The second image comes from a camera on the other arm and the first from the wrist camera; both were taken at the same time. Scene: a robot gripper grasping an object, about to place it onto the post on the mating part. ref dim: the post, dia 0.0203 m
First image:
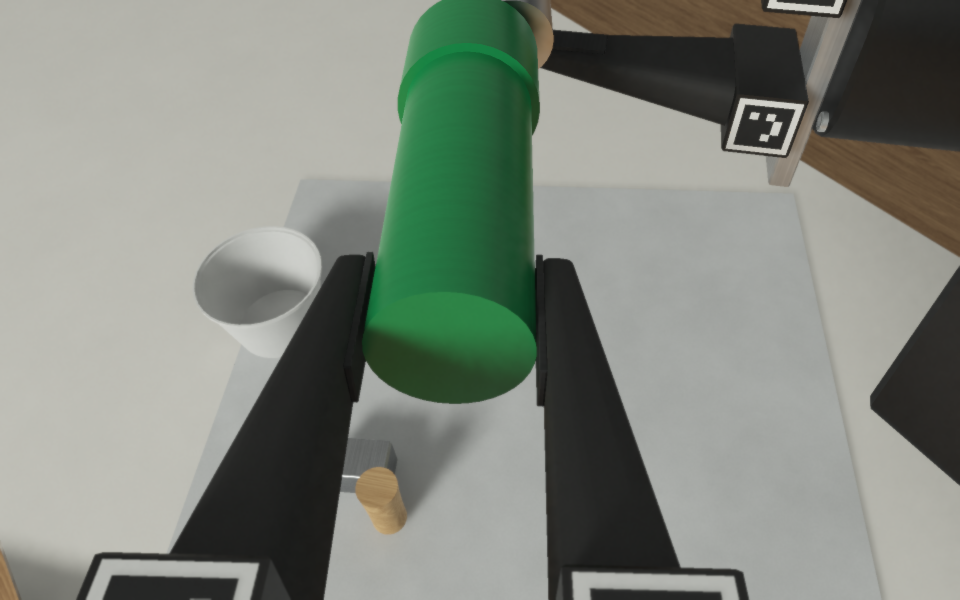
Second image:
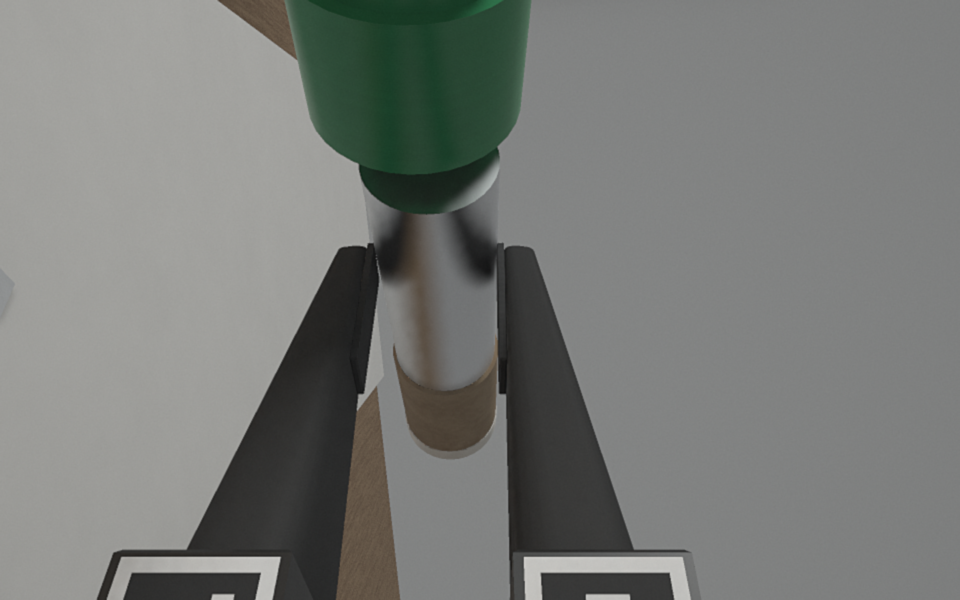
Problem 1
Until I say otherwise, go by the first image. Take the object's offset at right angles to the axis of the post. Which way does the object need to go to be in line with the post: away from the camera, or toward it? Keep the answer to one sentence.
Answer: It needs to go toward the camera.
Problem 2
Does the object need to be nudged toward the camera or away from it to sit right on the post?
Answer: Toward it
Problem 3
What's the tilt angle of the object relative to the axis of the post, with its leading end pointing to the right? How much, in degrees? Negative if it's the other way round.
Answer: 0
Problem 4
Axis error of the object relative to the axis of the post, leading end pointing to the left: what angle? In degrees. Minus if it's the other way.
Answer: 0
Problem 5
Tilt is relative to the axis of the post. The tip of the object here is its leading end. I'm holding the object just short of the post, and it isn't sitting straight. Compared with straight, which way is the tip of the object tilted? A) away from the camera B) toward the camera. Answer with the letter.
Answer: A
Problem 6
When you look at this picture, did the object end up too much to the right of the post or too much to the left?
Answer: left
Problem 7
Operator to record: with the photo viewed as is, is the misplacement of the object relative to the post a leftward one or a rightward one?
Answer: Leftward
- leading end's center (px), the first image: (472, 56)
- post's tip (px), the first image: (511, 41)
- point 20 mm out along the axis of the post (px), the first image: (511, 87)
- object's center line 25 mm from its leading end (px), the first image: (468, 114)
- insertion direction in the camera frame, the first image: [0.02, -0.74, 0.67]
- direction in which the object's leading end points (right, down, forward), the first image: [0.03, -0.72, 0.69]
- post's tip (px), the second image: (429, 159)
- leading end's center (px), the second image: (415, 97)
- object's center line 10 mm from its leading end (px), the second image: (412, 39)
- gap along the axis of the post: 3.5 mm
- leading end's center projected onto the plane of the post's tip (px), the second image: (417, 115)
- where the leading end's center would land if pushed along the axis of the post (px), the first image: (473, 49)
